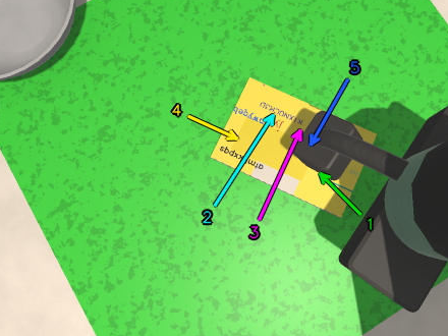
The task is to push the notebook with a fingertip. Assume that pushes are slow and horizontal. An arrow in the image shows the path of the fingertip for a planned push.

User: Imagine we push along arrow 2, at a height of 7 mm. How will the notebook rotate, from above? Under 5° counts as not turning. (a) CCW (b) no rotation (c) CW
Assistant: c
